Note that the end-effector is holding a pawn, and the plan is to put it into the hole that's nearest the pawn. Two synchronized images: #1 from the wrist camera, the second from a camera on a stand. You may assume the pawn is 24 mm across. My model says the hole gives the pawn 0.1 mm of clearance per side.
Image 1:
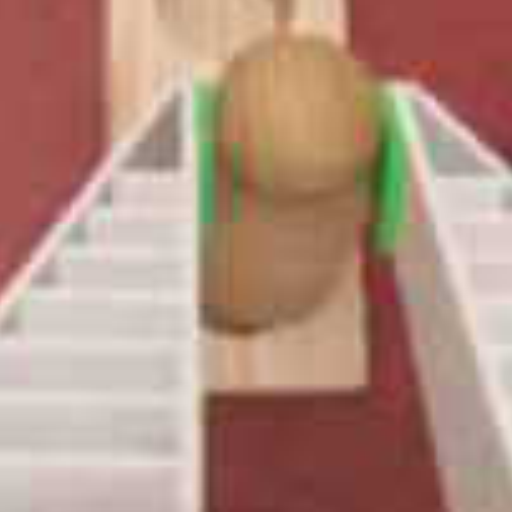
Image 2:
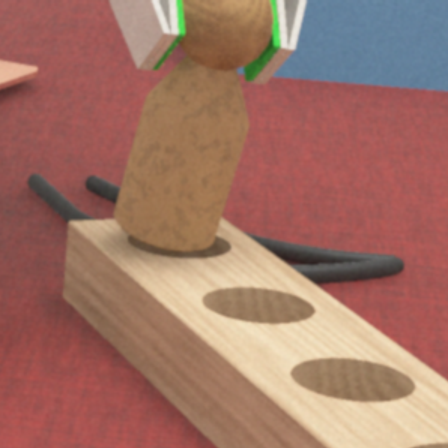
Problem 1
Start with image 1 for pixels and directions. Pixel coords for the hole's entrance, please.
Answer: (235, 260)

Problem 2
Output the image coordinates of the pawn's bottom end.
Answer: (267, 254)

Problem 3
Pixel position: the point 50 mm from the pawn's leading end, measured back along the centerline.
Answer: (294, 122)

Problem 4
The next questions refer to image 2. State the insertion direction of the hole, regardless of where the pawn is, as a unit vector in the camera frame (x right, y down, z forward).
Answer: [-0.06, 0.92, 0.39]

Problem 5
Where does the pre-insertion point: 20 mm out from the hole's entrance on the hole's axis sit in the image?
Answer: (187, 159)

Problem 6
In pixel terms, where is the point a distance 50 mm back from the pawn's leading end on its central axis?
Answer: (222, 25)

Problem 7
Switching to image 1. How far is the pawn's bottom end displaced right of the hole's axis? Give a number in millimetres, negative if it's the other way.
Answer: +4

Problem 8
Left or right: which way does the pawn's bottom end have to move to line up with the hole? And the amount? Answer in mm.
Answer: Left, 4 mm

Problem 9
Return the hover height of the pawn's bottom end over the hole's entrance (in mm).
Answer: 4 mm

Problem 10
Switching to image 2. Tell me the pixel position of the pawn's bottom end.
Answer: (163, 227)

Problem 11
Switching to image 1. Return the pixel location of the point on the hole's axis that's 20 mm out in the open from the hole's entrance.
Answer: (257, 241)

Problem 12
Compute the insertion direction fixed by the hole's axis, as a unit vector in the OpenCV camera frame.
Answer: [-0.10, 0.25, 0.96]

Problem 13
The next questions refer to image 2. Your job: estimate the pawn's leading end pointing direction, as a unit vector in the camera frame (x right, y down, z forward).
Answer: [-0.21, 0.83, 0.51]

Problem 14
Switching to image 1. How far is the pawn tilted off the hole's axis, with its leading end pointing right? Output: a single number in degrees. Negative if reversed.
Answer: +6

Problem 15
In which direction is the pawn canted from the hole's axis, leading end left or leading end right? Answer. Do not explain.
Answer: Right

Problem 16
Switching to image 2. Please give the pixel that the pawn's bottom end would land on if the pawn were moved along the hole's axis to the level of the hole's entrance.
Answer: (162, 243)

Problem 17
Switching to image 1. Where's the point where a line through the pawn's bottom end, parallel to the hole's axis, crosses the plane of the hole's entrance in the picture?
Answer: (263, 257)

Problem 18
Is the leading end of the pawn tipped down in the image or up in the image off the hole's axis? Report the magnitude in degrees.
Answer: Down, 11 deg

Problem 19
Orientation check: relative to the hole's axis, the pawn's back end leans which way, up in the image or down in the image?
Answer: Up

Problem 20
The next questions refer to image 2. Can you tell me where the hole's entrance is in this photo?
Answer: (179, 242)

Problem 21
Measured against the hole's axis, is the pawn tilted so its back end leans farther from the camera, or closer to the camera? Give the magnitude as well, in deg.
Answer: Closer, 8 deg

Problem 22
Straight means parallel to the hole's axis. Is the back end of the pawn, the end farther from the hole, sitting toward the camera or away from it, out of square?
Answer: Toward the camera
